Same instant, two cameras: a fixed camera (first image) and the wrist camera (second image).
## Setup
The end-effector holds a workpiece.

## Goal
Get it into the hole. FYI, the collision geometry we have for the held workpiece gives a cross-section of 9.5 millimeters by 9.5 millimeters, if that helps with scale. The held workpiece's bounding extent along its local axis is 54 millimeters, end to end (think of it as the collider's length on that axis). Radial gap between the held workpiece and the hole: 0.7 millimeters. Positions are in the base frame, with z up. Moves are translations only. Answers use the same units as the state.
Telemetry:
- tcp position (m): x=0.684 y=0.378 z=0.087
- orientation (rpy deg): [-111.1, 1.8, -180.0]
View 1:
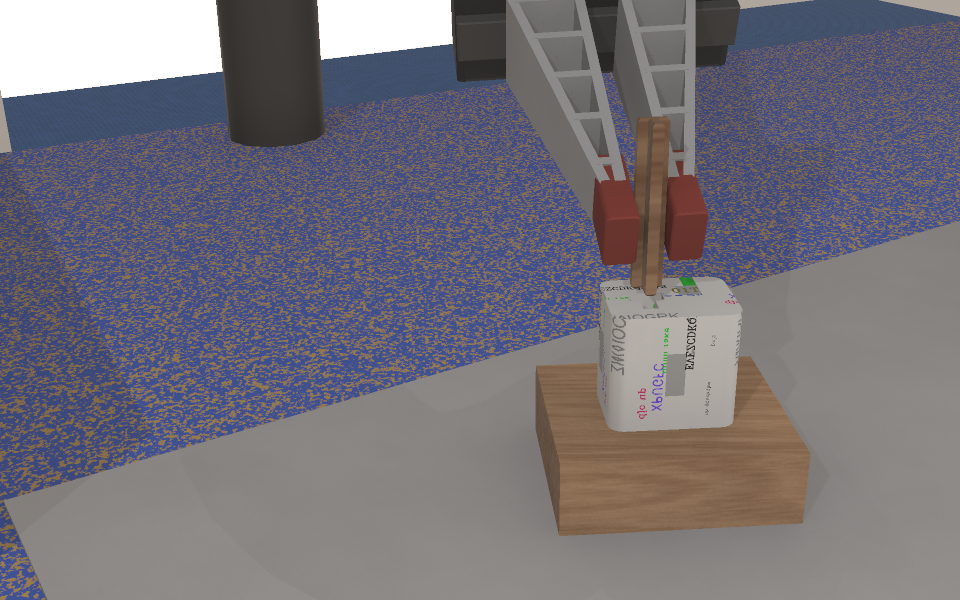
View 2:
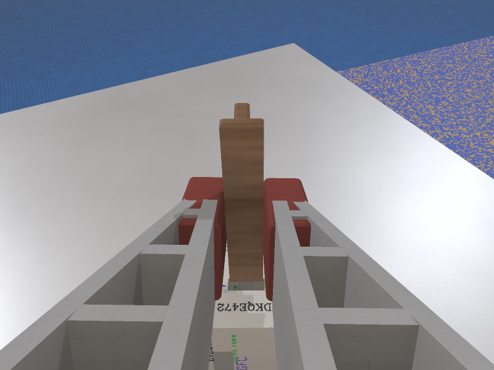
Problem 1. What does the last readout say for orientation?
[-111.1, 1.8, -180.0]
